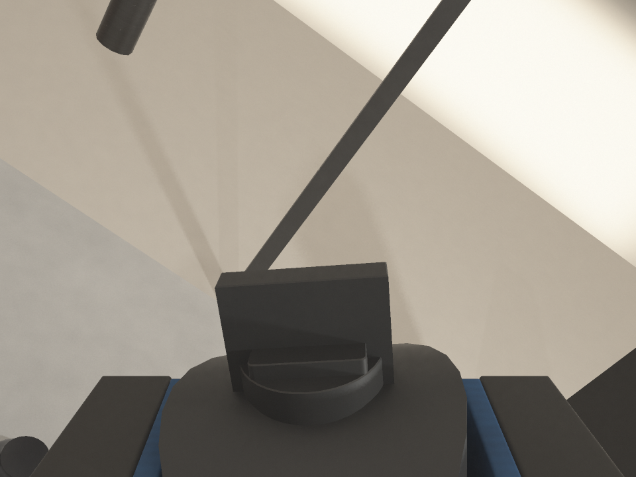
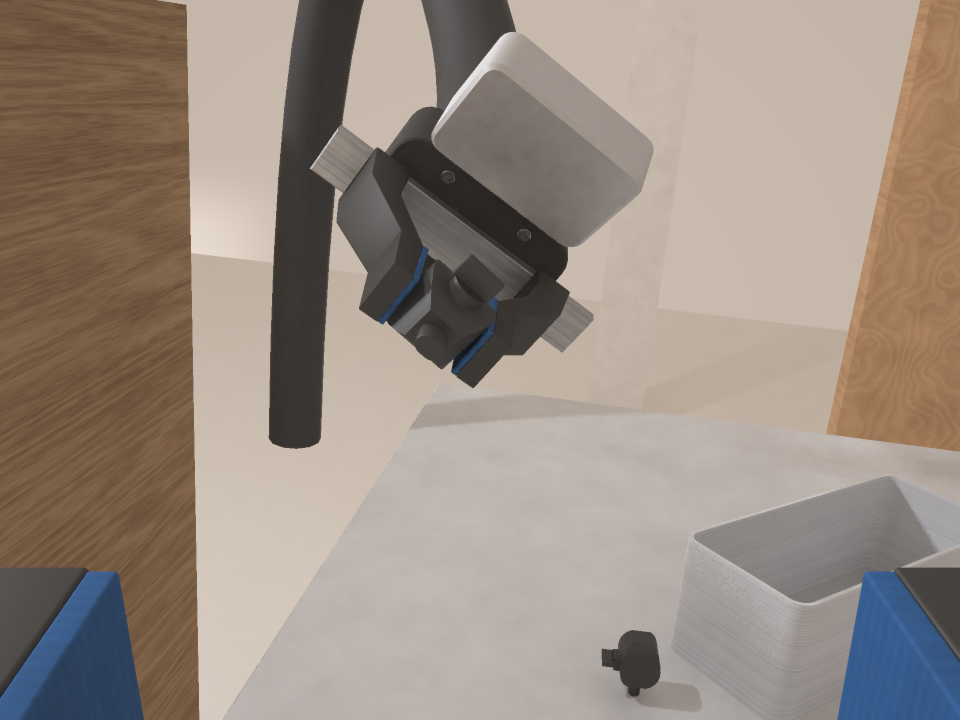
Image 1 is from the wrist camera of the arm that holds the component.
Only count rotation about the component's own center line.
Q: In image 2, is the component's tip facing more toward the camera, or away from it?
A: toward
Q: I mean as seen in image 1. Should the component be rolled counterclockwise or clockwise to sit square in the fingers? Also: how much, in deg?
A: 5.4° clockwise
